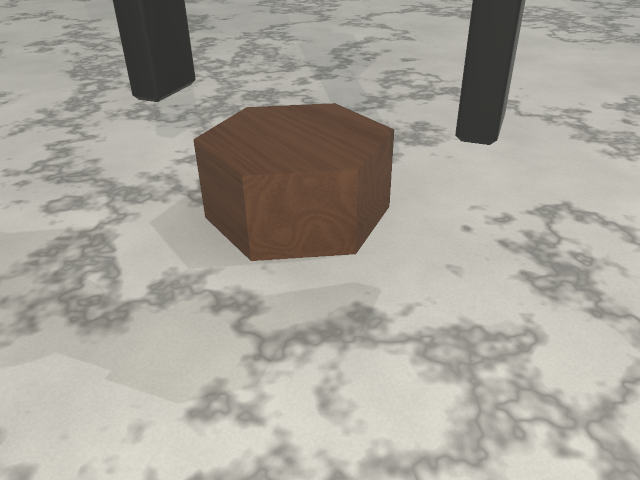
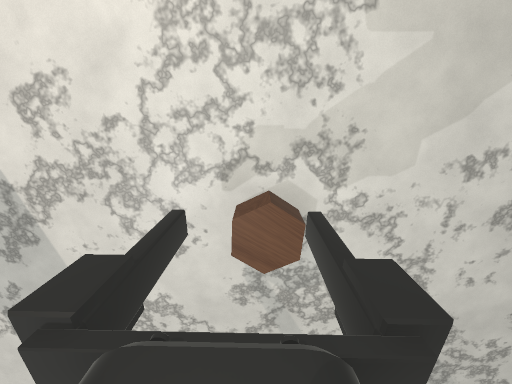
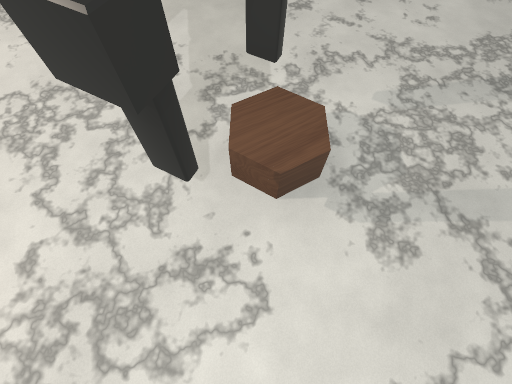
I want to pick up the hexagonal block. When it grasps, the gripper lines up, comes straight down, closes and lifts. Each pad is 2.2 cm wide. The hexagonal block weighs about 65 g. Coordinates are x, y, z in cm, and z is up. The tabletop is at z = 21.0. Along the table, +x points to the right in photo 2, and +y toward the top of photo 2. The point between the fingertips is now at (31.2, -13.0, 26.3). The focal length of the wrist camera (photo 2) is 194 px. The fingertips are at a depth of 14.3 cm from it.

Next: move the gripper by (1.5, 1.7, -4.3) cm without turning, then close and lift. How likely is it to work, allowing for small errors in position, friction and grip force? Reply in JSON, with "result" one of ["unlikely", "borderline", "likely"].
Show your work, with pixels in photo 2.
Open fingertips: (218, 184) and (313, 185)
Their height above the table: 1.0 cm
Way in: clear.
The fingers overlap it by 2.2 cm from their tips.
They only catch its edge, so the first finger pushes it aside.
Answer: {"result": "unlikely"}
